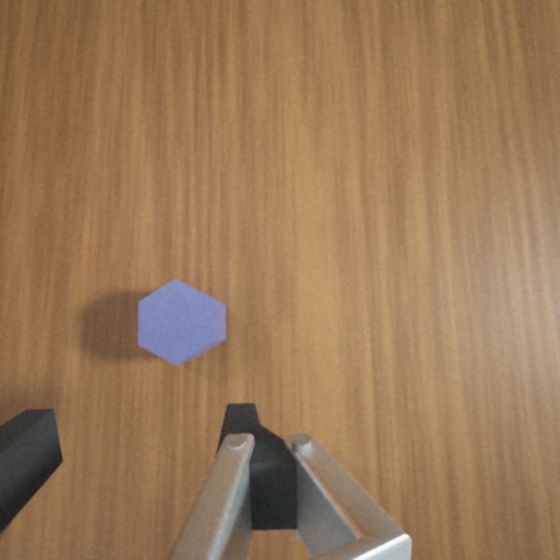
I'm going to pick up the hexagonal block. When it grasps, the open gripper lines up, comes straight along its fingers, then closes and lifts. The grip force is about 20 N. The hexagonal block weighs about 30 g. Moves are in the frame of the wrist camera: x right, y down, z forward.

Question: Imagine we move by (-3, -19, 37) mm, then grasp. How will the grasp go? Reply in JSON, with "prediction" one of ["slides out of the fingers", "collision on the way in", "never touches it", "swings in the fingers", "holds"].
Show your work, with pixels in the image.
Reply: Open fingertips: (113, 346) and (236, 343)
Their height above the table: 44 mm
Way in: clear.
Between the pads: nothing. They close 5 mm short of it.
Answer: {"prediction": "never touches it"}
